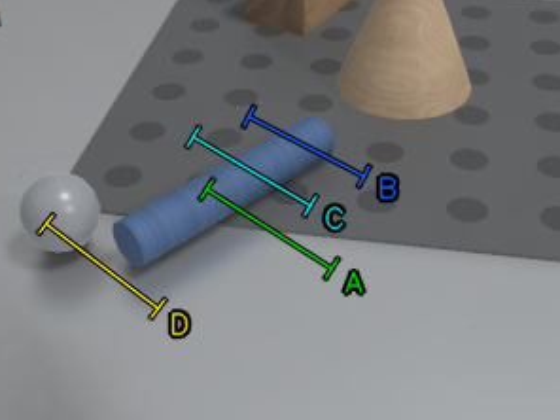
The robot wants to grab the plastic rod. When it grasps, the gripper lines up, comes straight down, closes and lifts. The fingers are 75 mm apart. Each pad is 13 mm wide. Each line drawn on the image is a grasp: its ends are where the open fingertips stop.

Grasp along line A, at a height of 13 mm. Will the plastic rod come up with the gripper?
No
